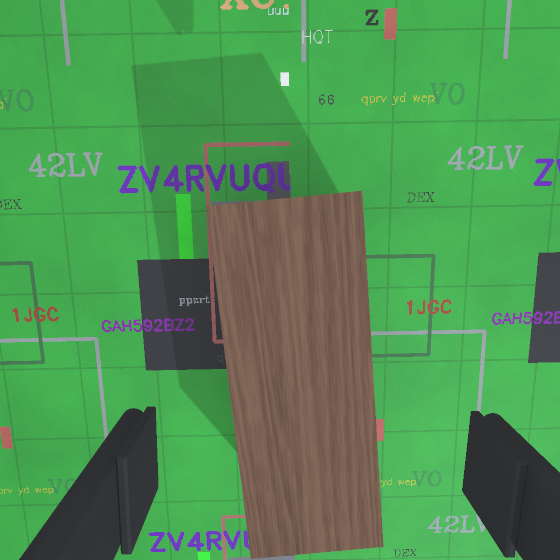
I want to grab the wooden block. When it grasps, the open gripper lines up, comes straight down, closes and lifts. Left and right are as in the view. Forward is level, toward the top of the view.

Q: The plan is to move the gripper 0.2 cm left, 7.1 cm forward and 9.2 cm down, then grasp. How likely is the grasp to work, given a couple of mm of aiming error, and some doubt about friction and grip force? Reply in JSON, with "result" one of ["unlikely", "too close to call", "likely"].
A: {"result": "unlikely"}

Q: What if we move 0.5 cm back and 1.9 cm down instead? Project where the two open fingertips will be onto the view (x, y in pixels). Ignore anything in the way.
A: [177, 425] and [434, 429]

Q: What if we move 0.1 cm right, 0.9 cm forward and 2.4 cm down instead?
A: [182, 372] and [436, 375]
